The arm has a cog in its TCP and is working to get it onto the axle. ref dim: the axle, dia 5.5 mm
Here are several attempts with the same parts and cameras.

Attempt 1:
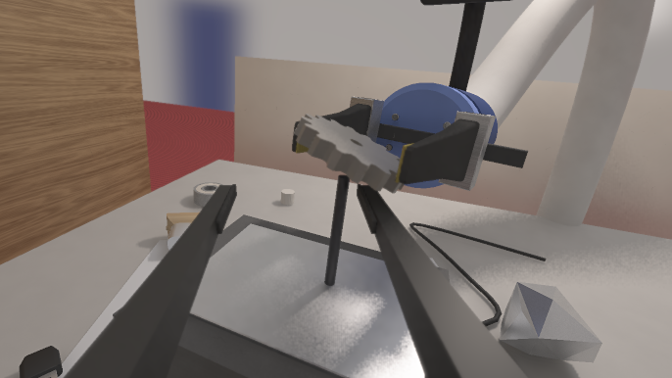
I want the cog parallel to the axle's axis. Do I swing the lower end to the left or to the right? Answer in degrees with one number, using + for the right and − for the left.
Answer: 21

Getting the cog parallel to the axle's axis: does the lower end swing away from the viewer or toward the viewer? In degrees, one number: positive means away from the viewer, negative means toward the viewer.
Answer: -1

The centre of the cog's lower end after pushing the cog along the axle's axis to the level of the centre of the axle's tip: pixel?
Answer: [344, 177]

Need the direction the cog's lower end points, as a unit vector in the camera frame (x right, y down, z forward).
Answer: [-0.42, 0.83, 0.38]

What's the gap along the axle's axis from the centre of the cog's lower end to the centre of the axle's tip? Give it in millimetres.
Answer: 9.5 mm

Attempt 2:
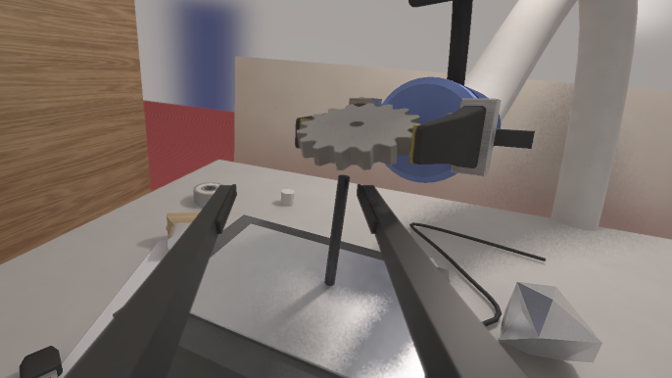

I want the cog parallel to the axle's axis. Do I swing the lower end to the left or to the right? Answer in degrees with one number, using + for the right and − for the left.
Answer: -10

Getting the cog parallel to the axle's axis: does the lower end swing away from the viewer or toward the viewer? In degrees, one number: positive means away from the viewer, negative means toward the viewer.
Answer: -14

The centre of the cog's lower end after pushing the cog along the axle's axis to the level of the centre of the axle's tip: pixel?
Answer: [352, 176]

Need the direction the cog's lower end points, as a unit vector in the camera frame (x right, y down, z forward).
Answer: [0.15, 0.85, 0.50]

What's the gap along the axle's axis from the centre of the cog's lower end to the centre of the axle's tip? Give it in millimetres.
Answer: 17.2 mm

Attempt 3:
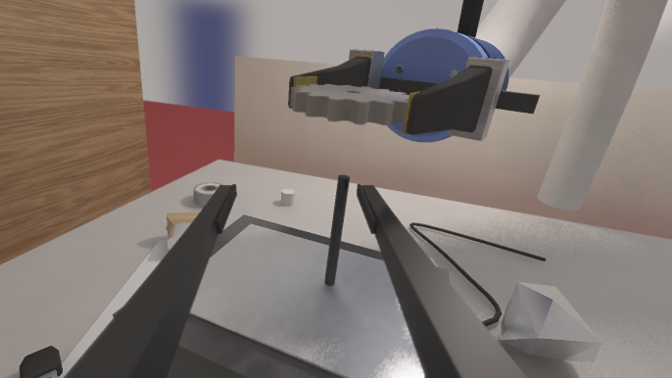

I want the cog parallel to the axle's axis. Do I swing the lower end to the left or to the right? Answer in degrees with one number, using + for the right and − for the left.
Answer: 0

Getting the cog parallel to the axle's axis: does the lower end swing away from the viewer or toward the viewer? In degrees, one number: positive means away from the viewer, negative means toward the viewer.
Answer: -3

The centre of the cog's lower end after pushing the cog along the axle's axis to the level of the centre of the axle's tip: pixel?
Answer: [342, 175]

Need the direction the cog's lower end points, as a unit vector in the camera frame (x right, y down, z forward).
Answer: [-0.06, 0.92, 0.38]

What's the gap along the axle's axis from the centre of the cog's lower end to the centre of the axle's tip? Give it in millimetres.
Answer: 30.1 mm

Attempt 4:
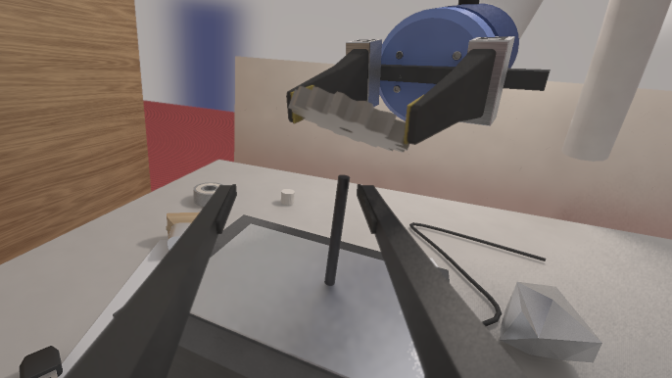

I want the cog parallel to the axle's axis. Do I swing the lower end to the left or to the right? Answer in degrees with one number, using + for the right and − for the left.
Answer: 14

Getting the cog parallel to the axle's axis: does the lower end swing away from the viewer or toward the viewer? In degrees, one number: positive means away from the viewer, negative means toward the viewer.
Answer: 19

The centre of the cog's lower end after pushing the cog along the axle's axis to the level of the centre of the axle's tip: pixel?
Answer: [339, 178]

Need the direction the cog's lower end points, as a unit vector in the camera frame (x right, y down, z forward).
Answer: [-0.36, 0.93, 0.05]

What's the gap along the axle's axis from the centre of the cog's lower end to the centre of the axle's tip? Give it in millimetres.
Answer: 22.3 mm

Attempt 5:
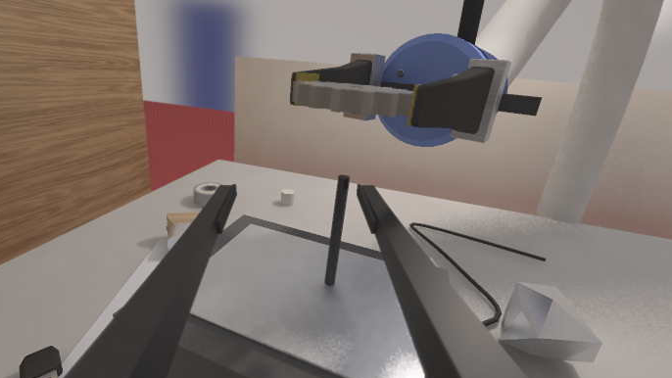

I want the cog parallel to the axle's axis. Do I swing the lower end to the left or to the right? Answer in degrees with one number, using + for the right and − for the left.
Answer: 0

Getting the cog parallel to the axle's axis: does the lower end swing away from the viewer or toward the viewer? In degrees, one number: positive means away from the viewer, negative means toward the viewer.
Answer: 0

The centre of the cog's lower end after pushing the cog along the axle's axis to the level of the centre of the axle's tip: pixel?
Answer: [344, 176]

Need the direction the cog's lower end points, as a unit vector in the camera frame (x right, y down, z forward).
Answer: [-0.08, 0.94, 0.33]

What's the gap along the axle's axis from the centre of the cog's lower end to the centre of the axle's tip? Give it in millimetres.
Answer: 32.4 mm

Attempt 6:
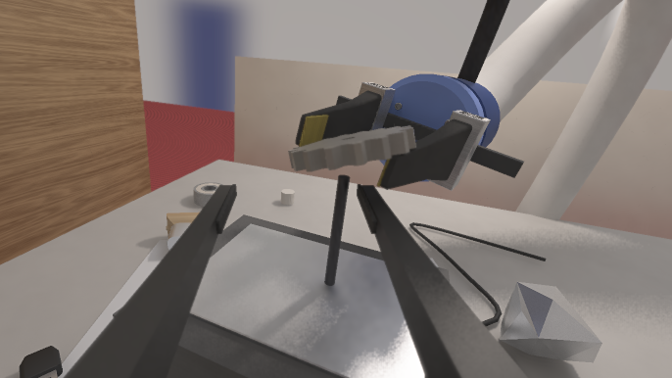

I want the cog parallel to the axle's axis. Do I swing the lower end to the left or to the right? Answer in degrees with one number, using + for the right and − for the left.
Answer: -18

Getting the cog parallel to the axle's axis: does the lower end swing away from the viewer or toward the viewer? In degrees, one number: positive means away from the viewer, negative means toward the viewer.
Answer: 7

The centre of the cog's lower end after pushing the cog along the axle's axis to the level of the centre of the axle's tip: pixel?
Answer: [347, 180]

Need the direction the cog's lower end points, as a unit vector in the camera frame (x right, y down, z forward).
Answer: [0.20, 0.96, 0.16]

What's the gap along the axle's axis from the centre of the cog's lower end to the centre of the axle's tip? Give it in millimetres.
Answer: 11.3 mm

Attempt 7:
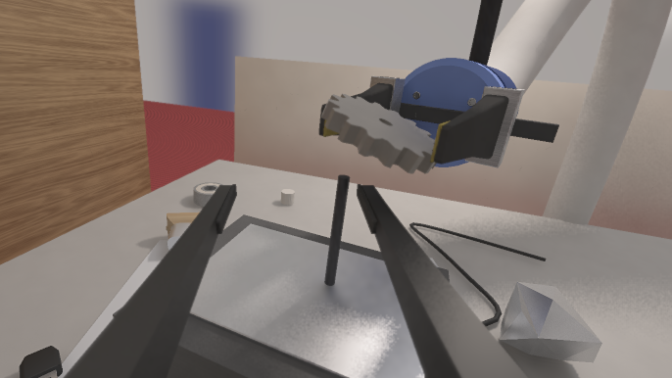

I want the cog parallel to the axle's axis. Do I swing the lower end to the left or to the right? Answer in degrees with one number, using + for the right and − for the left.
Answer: 18

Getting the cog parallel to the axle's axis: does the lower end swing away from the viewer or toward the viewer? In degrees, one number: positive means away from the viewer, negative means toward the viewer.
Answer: -8

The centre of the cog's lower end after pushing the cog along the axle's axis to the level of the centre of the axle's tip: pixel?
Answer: [370, 178]

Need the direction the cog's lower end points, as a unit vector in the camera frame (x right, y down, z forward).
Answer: [-0.35, 0.79, 0.50]

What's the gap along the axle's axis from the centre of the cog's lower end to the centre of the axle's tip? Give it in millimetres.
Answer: 19.4 mm
